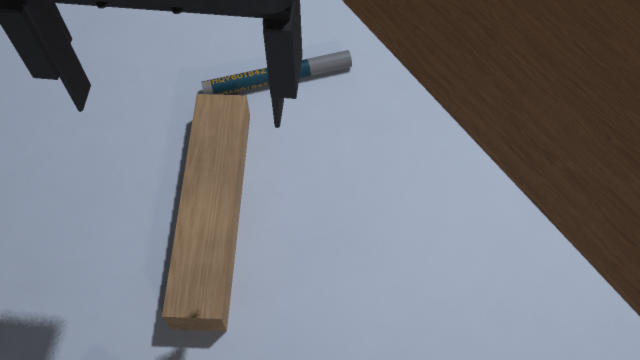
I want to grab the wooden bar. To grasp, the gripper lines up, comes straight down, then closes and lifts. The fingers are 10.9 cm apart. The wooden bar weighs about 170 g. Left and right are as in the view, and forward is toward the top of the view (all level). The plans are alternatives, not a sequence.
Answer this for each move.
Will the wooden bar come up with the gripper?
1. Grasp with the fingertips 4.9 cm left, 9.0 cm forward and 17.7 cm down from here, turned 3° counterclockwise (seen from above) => No
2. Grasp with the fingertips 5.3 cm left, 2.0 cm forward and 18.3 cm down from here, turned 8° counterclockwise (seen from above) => No
